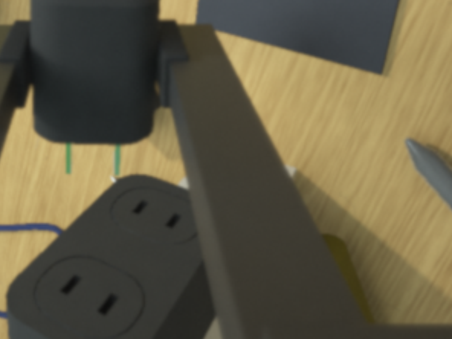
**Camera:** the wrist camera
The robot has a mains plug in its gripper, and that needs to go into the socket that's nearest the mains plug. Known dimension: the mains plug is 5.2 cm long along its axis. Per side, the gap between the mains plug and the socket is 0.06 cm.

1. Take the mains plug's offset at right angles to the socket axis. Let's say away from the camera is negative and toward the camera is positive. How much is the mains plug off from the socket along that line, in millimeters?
-2.0 mm

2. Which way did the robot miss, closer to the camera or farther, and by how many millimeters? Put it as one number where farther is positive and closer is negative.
+2.0 mm

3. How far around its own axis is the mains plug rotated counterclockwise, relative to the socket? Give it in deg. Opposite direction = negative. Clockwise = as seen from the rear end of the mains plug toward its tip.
33

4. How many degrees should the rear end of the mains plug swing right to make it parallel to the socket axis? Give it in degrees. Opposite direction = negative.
-1

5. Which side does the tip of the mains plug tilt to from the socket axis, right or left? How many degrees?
1 degree left

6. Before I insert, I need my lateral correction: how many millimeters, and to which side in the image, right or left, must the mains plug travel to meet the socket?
1.3 mm, left

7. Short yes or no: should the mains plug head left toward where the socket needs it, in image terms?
Yes

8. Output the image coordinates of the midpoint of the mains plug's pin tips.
[92, 168]

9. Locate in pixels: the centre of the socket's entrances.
[89, 294]

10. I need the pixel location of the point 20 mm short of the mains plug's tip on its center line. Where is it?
[93, 101]

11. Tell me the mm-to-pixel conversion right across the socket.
3.5

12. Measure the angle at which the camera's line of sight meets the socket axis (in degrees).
45

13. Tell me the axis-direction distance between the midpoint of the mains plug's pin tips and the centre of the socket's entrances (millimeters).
39.3

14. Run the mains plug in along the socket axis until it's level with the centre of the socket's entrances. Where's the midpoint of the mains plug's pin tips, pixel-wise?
[93, 288]

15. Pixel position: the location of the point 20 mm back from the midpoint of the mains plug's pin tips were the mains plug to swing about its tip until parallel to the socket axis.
[92, 100]
